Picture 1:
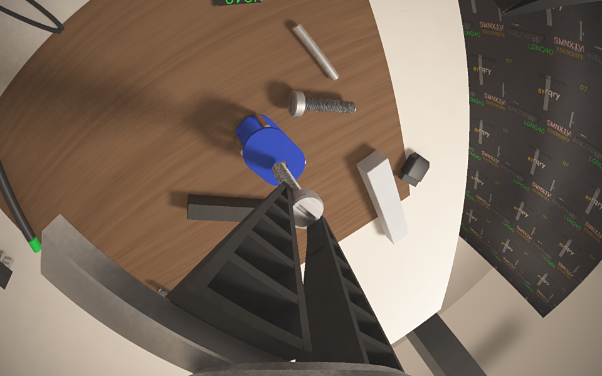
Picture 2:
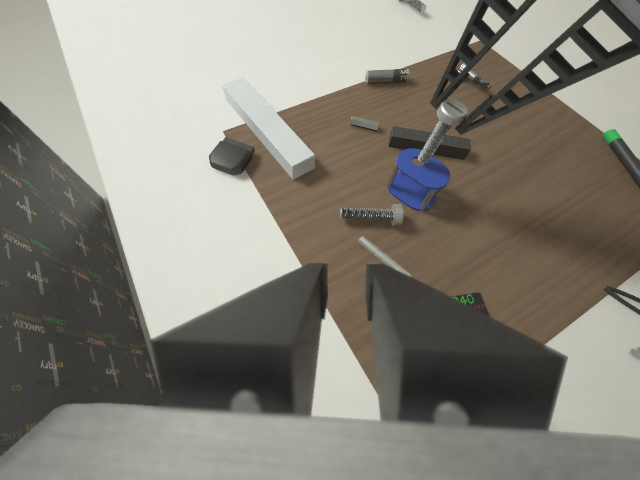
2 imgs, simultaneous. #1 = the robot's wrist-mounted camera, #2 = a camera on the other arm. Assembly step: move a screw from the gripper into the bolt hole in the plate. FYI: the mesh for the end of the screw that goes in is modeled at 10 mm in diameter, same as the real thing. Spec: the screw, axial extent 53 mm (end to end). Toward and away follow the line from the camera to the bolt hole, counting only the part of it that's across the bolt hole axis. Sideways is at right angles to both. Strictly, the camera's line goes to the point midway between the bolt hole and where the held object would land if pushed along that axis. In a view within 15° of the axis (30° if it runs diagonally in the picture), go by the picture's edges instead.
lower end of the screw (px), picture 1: (278, 168)
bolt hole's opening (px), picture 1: (279, 167)
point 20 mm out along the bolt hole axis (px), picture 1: (289, 181)
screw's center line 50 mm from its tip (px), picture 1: (304, 209)
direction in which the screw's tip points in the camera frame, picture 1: [-0.32, -0.47, 0.82]
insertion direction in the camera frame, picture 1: [-0.36, -0.51, 0.78]
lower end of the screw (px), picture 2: (423, 158)
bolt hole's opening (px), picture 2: (418, 161)
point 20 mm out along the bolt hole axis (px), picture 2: (426, 144)
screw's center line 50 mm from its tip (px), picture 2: (452, 111)
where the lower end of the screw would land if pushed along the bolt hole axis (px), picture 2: (421, 162)
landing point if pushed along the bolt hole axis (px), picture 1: (276, 165)

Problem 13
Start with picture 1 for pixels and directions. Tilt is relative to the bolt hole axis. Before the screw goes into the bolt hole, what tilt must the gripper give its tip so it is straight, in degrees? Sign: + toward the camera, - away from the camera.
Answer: +3.7°

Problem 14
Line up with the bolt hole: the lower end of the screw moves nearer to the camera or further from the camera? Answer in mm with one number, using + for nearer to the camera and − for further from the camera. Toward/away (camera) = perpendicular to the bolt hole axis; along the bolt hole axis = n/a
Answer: -2.7

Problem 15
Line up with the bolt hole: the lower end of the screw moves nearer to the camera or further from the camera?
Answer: further
